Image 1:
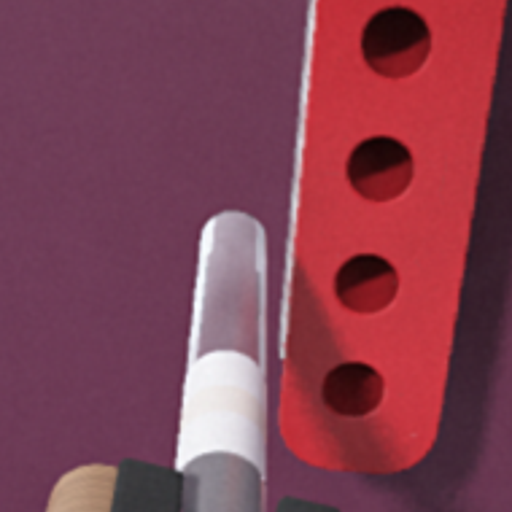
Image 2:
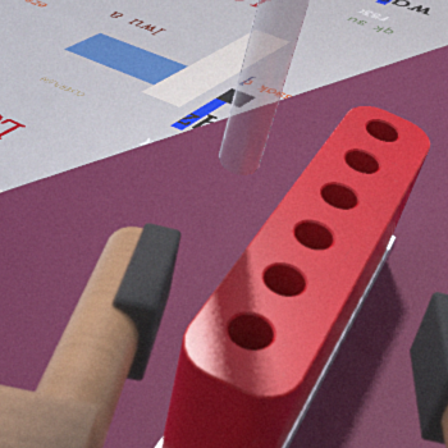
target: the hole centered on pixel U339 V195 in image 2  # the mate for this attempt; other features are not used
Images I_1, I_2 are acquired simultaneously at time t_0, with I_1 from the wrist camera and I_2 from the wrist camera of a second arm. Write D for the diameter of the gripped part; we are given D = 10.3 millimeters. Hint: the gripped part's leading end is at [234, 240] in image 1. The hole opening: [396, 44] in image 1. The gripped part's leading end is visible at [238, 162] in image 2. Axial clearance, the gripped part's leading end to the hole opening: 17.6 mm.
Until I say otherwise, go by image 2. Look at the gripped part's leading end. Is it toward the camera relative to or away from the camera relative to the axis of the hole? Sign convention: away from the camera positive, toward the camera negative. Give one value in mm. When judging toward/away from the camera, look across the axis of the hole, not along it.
-22.2
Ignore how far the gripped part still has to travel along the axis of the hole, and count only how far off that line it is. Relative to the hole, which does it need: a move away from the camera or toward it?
away
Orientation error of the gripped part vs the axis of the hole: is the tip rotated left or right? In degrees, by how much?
left, 2.5°
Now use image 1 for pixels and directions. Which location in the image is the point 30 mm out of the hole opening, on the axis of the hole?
[402, 98]
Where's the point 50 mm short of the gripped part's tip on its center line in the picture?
[226, 381]
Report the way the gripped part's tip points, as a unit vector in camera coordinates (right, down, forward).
[-0.01, -0.55, 0.84]
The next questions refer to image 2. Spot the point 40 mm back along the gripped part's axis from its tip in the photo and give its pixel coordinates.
[278, 20]
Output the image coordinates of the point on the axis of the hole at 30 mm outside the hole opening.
[370, 109]
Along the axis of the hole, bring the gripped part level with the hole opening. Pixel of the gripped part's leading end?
[226, 214]
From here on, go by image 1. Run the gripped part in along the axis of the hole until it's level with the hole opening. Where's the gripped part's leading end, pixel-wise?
[241, 202]
